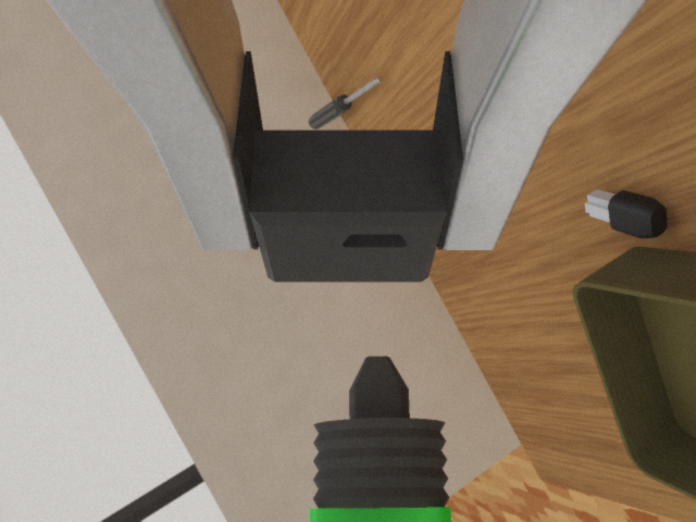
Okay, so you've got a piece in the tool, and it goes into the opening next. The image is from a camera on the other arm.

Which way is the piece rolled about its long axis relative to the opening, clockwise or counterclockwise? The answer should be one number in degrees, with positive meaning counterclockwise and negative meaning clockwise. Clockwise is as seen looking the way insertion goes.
6.8
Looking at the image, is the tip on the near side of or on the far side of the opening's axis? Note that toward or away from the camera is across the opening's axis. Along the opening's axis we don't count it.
far side
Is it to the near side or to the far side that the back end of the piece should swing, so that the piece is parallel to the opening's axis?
near side
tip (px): x=377, y=357
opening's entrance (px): x=375, y=241
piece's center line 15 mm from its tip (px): x=379, y=459
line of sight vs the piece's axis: 78.3°
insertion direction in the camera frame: [0.00, -0.91, 0.42]
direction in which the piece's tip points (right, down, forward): [-0.01, -0.94, 0.34]
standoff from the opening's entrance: 16.7 mm
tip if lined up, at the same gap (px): x=377, y=345
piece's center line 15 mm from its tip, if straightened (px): x=379, y=458
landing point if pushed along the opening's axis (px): x=375, y=257
